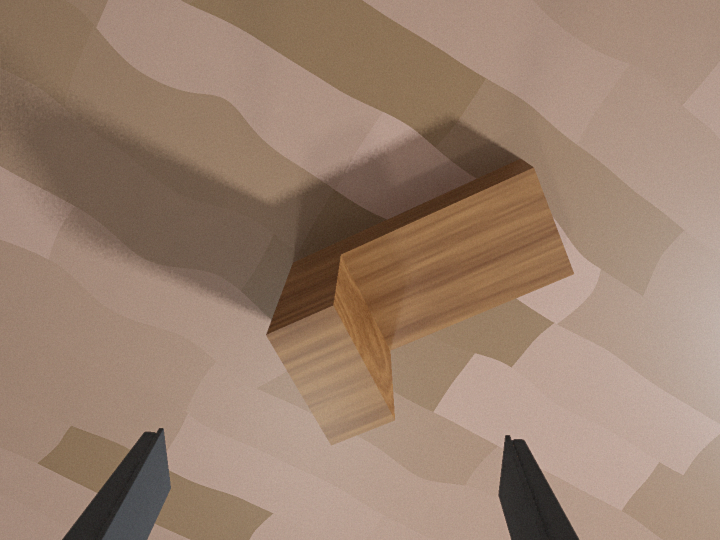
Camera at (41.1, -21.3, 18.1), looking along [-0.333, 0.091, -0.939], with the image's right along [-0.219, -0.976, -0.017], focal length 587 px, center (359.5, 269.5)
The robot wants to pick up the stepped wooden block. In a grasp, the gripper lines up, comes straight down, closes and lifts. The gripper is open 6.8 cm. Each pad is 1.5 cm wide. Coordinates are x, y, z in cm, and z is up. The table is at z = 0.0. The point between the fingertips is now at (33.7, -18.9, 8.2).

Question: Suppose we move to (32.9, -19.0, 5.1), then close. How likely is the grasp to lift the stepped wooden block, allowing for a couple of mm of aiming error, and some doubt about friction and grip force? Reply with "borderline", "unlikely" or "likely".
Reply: borderline

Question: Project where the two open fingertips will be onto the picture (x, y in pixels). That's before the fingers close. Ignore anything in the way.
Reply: (221, 405) and (485, 410)
